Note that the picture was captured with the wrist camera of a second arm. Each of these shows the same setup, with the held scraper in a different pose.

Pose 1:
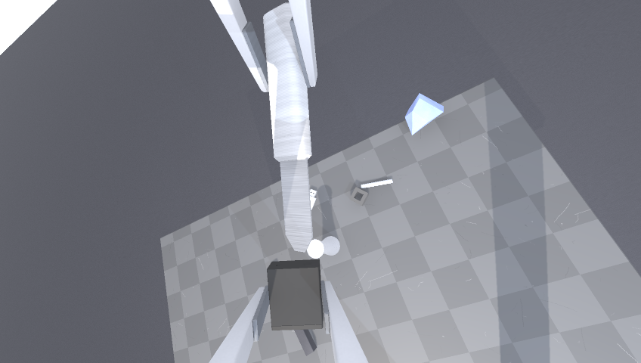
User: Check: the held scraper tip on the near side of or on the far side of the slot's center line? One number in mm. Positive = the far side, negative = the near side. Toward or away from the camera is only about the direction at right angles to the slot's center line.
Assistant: -0.7

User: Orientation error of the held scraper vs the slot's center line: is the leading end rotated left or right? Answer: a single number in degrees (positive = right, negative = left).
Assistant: 0

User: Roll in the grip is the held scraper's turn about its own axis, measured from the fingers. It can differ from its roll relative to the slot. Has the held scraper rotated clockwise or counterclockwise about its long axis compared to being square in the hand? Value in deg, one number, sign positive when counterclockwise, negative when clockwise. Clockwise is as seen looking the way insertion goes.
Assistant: -18

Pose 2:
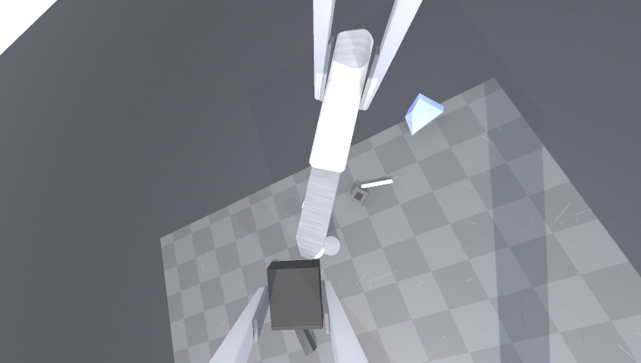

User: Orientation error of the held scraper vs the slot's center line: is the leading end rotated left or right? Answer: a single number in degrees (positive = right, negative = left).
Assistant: -17

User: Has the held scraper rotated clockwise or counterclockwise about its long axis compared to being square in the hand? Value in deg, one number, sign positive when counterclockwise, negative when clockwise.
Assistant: -27

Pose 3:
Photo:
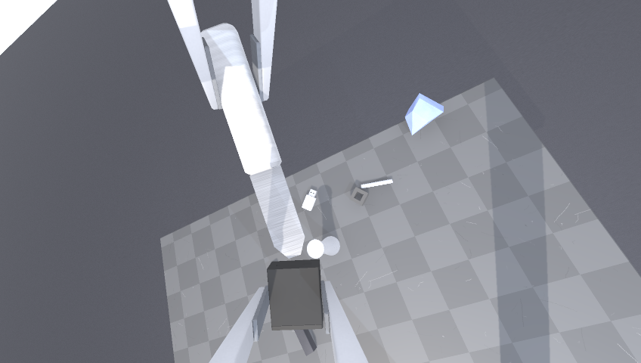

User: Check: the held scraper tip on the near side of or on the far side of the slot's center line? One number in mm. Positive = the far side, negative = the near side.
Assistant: -0.1

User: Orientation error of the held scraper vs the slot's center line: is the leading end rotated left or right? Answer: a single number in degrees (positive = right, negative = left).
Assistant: 14

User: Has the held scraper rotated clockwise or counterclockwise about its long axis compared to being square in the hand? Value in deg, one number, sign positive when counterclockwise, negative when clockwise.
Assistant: -25

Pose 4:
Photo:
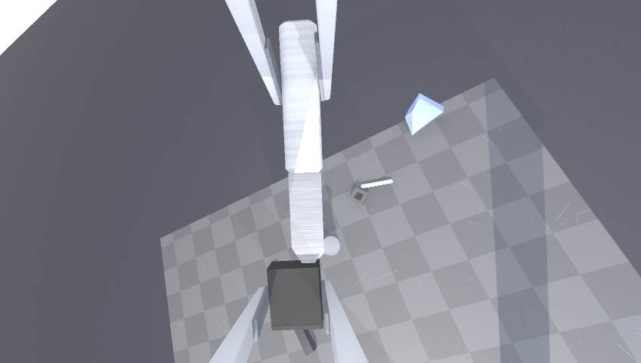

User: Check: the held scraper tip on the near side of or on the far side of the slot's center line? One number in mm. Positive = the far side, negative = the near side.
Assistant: -0.8

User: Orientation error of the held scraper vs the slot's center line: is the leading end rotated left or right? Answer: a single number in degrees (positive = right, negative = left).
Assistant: -2

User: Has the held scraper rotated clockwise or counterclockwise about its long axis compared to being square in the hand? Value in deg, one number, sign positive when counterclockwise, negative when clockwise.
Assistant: 0

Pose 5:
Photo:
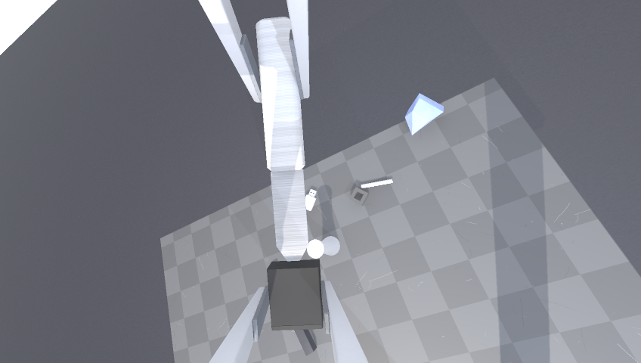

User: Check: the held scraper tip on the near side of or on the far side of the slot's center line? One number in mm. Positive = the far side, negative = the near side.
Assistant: 0.0

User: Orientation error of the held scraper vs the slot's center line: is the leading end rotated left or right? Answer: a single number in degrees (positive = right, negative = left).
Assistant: 0

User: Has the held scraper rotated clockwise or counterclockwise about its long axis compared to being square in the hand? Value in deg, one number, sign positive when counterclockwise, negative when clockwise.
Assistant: 0

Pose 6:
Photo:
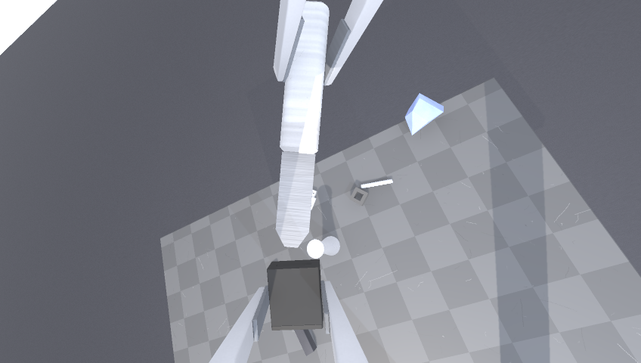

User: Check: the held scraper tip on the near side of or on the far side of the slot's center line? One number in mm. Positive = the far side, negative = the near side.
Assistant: -4.3

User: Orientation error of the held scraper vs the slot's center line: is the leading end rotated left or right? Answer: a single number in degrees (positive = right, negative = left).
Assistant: -9

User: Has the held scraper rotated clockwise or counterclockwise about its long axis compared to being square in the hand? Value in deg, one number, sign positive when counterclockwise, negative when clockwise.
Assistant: -31

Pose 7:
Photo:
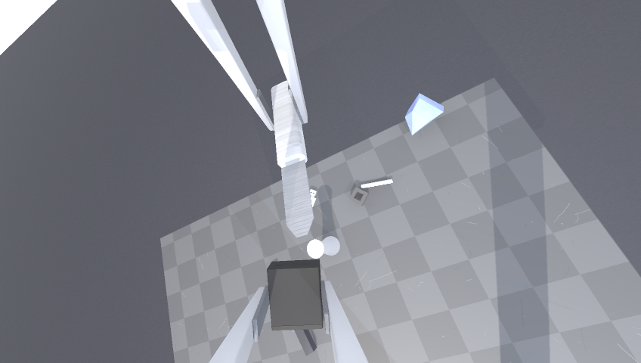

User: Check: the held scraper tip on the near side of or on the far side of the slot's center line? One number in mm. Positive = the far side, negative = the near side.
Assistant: 4.8

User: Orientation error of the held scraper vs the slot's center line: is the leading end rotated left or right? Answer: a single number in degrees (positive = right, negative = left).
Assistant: 2

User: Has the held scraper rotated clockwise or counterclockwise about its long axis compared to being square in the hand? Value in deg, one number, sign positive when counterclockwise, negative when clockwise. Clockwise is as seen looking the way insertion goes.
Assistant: -9
